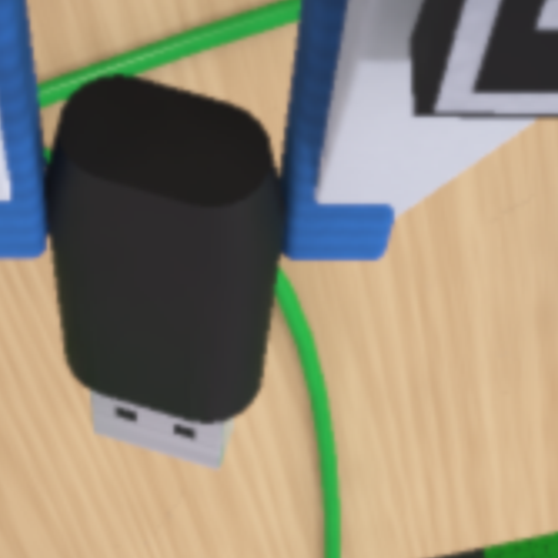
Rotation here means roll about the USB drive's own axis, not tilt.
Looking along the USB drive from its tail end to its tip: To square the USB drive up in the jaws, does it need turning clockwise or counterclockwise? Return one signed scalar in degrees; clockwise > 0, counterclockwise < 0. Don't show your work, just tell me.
-17.7
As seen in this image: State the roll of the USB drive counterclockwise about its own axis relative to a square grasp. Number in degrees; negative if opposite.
-17.7
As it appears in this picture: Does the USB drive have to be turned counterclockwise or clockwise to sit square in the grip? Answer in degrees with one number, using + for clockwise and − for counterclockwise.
-17.7
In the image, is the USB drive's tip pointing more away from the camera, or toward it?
Away
